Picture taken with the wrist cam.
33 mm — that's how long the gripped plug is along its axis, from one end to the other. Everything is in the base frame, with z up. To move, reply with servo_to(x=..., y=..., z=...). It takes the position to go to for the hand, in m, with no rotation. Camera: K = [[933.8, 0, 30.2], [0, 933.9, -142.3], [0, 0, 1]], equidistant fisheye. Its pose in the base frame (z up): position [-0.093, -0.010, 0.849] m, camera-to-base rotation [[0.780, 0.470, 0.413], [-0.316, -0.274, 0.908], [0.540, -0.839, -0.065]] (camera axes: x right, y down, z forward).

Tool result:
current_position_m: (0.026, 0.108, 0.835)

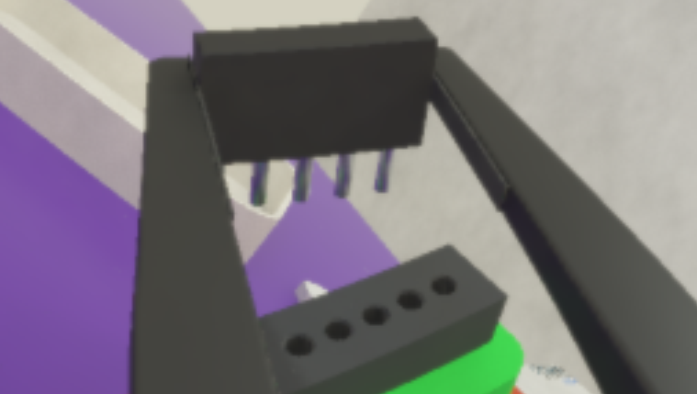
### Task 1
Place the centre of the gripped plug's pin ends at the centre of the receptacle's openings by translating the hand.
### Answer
servo_to(x=0.037, y=0.086, z=0.827)
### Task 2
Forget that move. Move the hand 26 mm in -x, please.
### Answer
servo_to(x=0.000, y=0.108, z=0.835)
